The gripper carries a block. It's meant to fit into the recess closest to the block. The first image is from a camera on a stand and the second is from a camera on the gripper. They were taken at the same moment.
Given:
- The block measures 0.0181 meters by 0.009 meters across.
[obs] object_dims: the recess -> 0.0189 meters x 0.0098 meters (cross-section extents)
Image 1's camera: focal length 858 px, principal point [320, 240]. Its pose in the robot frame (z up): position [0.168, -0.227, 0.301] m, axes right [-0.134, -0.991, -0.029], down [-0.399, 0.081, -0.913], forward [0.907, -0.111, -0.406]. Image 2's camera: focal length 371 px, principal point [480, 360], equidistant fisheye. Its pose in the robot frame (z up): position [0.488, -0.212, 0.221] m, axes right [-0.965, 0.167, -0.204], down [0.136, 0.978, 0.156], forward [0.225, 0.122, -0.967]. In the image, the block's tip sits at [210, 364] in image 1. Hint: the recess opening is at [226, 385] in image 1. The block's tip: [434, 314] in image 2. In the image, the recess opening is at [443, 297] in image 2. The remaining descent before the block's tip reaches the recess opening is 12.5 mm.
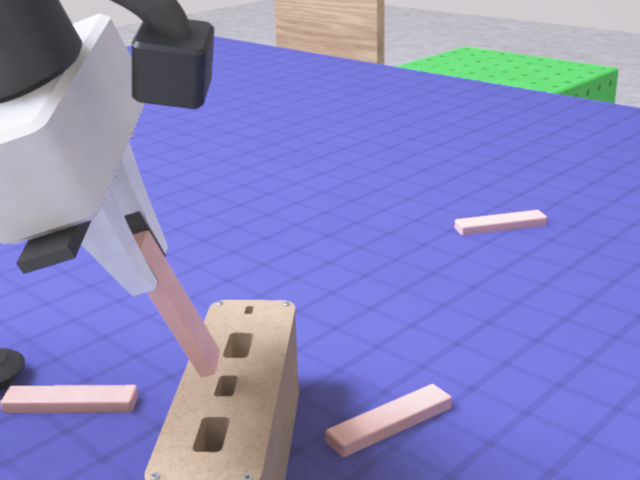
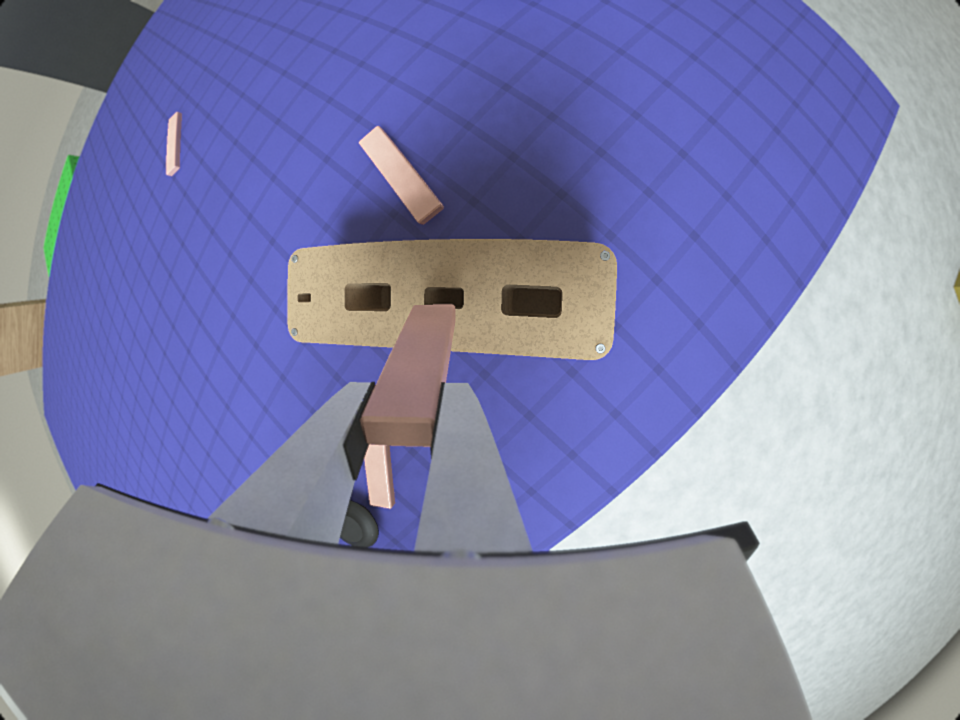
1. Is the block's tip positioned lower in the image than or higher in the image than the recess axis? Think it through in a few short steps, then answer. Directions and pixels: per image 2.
Tip at [434, 314], recess at [443, 297]
Gap along the axis ≈ 12.5 mm
Pushed straight in, it lands at [443, 313]
Its miss has a component of 15.0 px down in the image
Scale that way ≈ 2.2 px/mm
Offset = 15.0 / 2.2 = 6.8 mm
Answer: lower
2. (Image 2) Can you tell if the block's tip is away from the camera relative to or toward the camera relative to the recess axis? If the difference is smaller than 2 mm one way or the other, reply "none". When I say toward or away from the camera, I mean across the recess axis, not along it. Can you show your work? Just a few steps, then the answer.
Image 2: tip at [434, 314], recess at [443, 297]
Image 1: tip at [210, 364], recess at [226, 385]
Let g be the gap along the axis, d the offset away from image 2's camera, and s the offset downward in image 2
s ≈ 6.8 mm
In image 2 it looks 3.9 mm out along the axis: 0.3 g + 0.95 d - 0.06 s = 3.9
In image 1 it looks 11.4 mm out along the axis: 0.84 g + 0.54 d + 0.08 s = 11.4
Solving: g = 12.6 mm, d = 0.6 mm
Answer: none
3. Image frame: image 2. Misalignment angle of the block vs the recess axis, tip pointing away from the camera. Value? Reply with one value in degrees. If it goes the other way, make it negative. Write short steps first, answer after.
Tip at [434, 314]
50 mm back along its center line: [415, 373]
If it were straight, that would be at [380, 320]
The difference has a component of 27.3 px toward the camera
At about 3.03 px/mm, that's 27.3 / 3.03 = 9.0 mm
Its back end leans asin(9.0 / 50) = 10° that way, so its tip points away from the camera
Answer: 10
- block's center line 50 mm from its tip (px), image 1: [165, 290]
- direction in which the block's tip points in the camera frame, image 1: [0.35, 0.77, 0.54]
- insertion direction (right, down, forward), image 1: [0.03, 0.91, 0.41]
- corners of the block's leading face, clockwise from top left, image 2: [414, 306], [453, 305], [453, 321], [415, 322]
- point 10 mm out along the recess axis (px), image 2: [436, 297]
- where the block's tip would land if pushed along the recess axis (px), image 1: [212, 385]
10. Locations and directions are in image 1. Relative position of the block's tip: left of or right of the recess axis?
left
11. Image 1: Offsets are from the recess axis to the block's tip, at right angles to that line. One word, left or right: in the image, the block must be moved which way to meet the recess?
right
